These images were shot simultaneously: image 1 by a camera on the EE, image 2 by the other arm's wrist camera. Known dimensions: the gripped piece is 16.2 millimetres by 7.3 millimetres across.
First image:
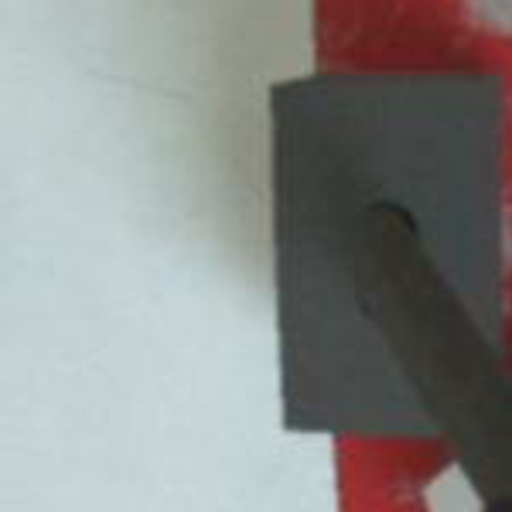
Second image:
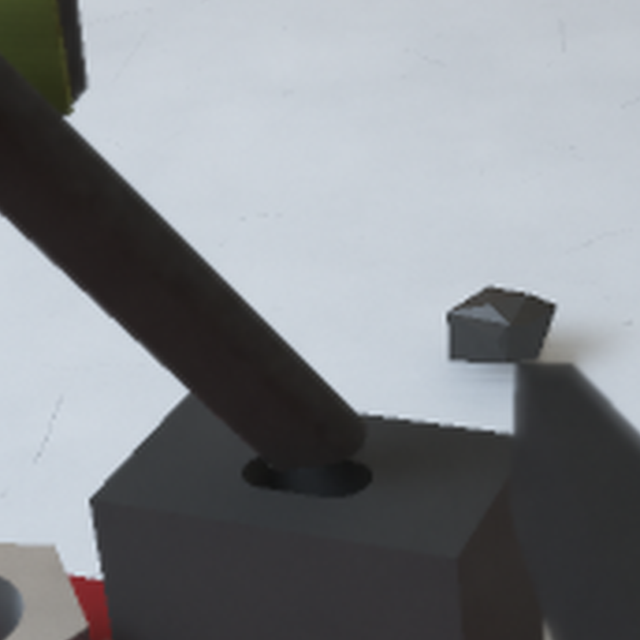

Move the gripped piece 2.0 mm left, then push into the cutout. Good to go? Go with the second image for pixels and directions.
Not yet. Tilt the gripped piece's back end 29.4° right and 17.4° to the far side, pivoting on its tip. Then make that move, and guide it straight in.
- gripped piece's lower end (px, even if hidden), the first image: (379, 256)
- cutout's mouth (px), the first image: (386, 264)
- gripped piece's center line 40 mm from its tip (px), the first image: (481, 416)
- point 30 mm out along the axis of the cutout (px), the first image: (344, 311)
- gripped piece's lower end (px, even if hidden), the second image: (318, 445)
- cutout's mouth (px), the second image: (306, 474)
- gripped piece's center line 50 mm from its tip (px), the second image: (87, 220)
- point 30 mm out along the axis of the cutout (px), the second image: (284, 273)
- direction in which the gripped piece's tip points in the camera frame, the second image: [0.56, 0.58, 0.59]
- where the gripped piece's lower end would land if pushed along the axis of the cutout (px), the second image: (321, 475)
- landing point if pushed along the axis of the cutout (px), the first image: (384, 250)
